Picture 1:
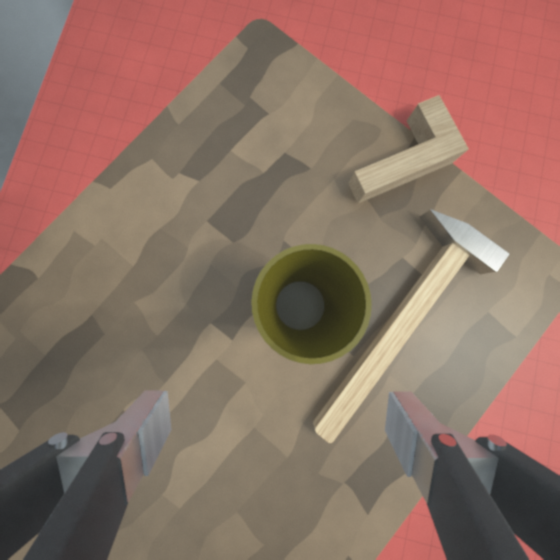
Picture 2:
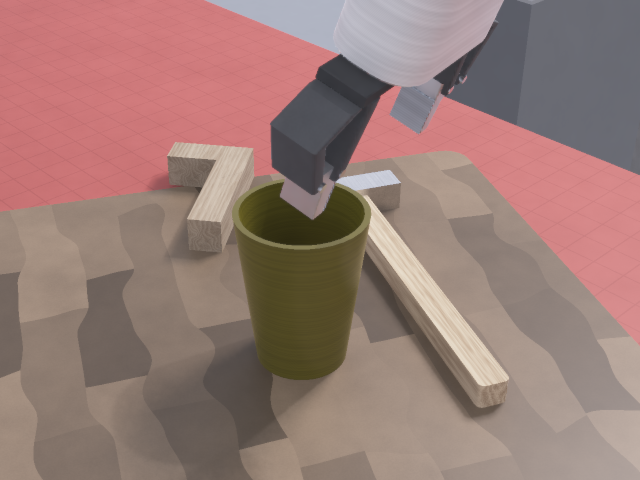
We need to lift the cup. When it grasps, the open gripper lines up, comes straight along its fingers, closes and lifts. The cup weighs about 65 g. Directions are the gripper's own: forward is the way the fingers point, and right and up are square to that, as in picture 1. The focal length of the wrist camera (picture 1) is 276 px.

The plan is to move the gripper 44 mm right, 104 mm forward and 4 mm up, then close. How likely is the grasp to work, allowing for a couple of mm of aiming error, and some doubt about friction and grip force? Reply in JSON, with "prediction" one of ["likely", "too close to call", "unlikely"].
{"prediction": "unlikely"}

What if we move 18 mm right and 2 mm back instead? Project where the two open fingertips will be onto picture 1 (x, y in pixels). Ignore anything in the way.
[213, 414] and [433, 415]

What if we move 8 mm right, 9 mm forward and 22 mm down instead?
[198, 437] and [390, 437]

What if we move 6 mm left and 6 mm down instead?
[155, 423] and [369, 424]

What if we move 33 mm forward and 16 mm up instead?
[191, 338] and [365, 339]
